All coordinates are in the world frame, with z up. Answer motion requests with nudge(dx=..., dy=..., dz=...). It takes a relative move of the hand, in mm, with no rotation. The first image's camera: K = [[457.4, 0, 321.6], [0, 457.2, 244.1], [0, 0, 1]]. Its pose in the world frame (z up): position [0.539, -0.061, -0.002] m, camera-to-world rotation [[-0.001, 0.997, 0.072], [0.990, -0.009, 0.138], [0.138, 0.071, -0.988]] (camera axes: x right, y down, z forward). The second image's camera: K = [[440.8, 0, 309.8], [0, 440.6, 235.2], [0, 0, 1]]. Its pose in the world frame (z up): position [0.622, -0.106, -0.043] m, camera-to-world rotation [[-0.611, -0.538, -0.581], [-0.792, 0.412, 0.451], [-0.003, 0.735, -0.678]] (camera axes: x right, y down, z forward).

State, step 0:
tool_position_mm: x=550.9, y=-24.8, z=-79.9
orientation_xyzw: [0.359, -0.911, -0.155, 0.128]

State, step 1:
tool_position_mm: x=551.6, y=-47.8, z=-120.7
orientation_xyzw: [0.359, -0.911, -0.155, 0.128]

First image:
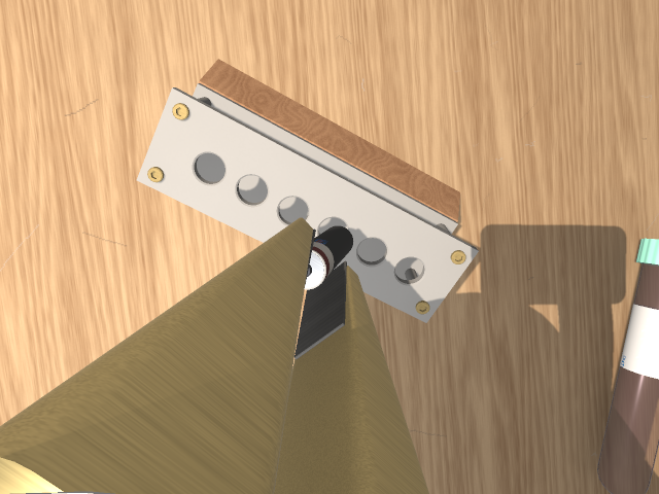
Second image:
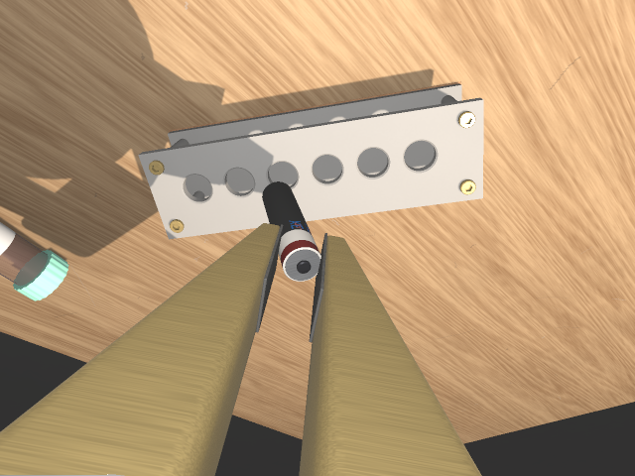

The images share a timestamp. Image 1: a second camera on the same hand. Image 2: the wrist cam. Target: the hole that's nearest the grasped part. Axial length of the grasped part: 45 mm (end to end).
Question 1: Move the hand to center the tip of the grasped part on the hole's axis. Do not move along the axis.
nudge(dx=1.5, dy=-1.5, dz=-0.8)
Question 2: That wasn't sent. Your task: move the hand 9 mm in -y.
nudge(dx=0.0, dy=-9.0, dz=0.0)
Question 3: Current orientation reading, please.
[0.359, -0.911, -0.155, 0.128]
